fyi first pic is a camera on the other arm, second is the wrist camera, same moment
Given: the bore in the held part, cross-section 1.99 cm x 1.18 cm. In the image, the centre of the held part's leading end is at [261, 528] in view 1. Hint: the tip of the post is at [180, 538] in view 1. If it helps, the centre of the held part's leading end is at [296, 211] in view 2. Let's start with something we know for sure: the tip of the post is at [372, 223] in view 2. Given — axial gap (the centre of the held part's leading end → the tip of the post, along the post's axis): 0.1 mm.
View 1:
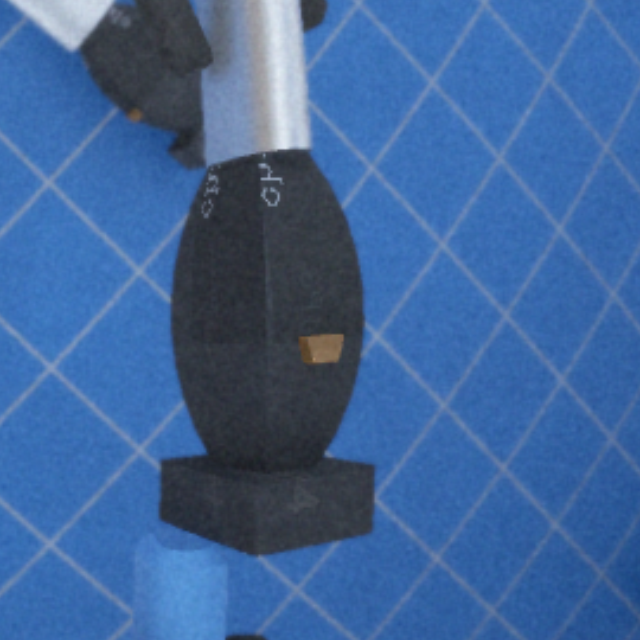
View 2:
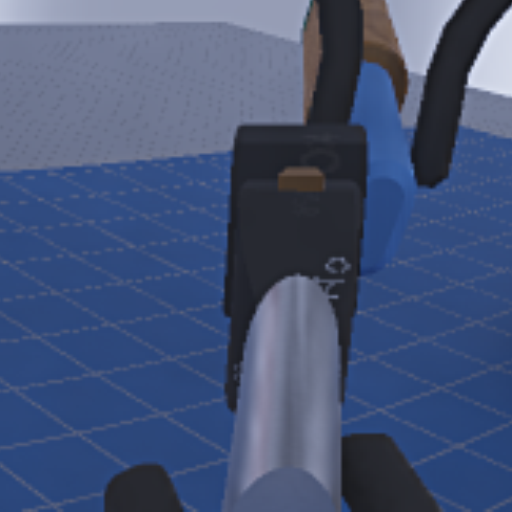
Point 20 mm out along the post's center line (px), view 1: [183, 387]
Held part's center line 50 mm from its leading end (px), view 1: [256, 154]
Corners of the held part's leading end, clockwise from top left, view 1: [155, 520], [267, 503], [377, 532], [254, 558]
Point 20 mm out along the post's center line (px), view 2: [379, 278]
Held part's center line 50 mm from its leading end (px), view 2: [290, 368]
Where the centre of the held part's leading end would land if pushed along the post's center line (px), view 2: [296, 210]
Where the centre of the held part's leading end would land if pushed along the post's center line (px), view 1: [261, 529]
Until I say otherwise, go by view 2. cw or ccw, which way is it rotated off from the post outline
ccw
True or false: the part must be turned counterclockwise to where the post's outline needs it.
False
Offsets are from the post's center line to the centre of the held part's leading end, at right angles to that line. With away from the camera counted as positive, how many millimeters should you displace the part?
3.2 mm
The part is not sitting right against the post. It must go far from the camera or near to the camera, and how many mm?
Far from the camera, by 3.2 mm.
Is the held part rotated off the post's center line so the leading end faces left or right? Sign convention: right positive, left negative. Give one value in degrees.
0
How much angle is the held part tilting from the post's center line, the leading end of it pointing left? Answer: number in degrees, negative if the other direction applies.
0
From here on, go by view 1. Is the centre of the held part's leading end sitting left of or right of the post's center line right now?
Right
